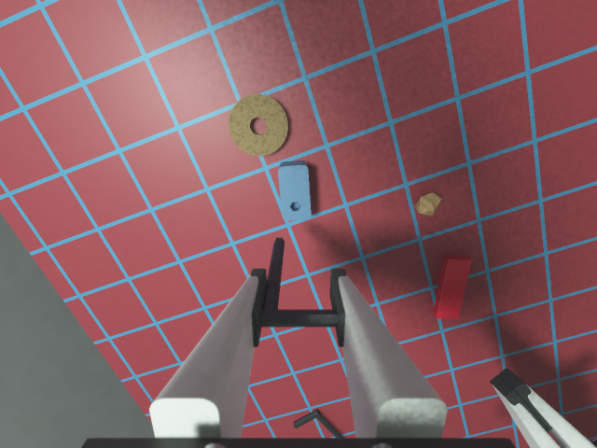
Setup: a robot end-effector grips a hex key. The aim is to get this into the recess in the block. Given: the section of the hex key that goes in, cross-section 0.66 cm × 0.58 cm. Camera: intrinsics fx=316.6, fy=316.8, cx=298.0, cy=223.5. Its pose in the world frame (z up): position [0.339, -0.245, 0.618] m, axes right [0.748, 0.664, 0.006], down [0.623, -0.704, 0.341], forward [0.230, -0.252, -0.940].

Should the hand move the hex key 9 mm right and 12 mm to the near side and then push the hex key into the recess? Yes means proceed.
No. Turn the hex key 4 deg counterclockwise, as seen from its tail end. Then make that move, and slide it straight in.

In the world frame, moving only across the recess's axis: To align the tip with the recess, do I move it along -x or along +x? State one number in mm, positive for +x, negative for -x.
0

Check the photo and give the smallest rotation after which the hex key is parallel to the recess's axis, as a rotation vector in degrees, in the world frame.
[0, 0, 0]
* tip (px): (279, 241)
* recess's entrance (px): (295, 206)
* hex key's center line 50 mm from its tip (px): (273, 283)
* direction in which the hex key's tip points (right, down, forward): [0.00, -0.34, 0.94]
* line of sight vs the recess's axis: 17 deg
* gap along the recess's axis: 37 mm
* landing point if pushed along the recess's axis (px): (282, 221)
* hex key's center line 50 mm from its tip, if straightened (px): (274, 283)
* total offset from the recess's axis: 15 mm
